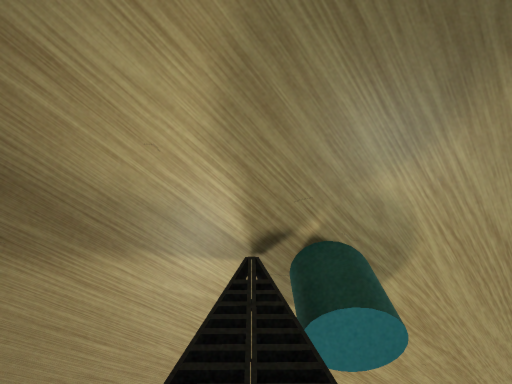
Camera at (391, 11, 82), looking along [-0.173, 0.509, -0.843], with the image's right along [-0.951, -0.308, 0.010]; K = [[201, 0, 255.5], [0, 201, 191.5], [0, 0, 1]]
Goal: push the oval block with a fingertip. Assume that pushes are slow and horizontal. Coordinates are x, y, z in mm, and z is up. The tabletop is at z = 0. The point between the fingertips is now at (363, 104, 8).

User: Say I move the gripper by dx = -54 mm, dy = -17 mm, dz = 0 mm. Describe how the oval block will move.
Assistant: It slides, and turns clockwise by about 45° (seen from above).

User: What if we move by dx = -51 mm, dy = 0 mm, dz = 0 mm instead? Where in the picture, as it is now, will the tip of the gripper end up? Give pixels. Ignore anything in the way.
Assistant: (330, 281)

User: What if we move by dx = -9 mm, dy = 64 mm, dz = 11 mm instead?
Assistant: (236, 338)
